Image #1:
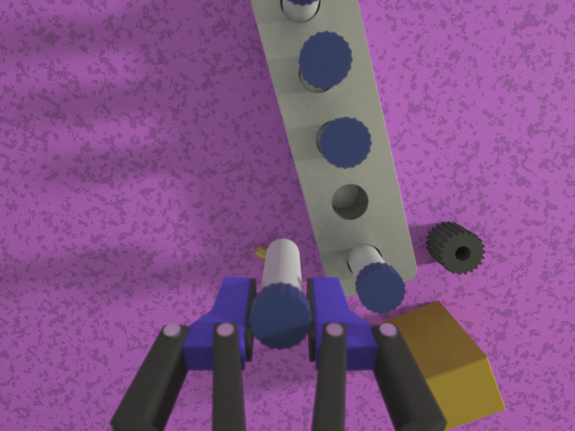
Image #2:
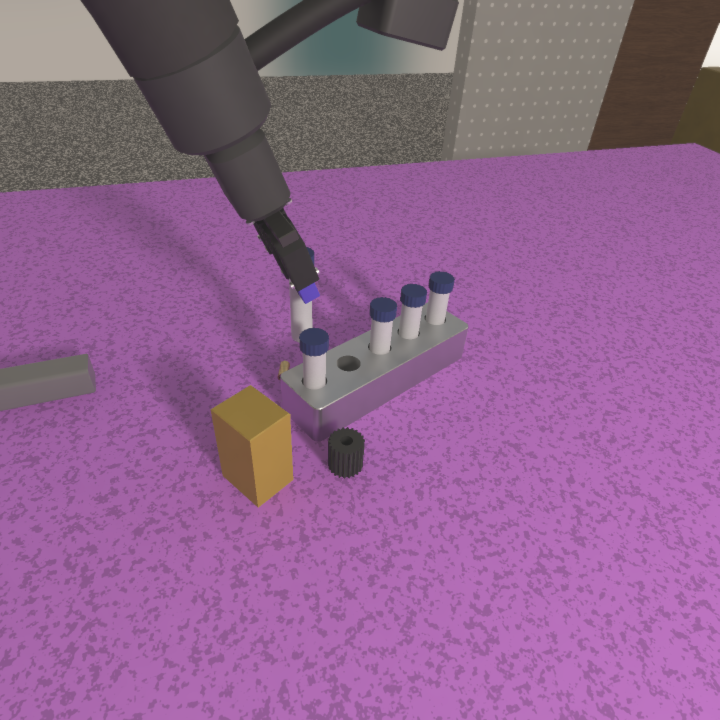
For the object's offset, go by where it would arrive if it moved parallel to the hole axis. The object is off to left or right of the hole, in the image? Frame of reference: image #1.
Left
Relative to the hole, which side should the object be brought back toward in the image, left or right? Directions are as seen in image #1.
Right
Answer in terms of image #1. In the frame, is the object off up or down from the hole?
down
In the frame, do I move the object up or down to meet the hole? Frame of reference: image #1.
up
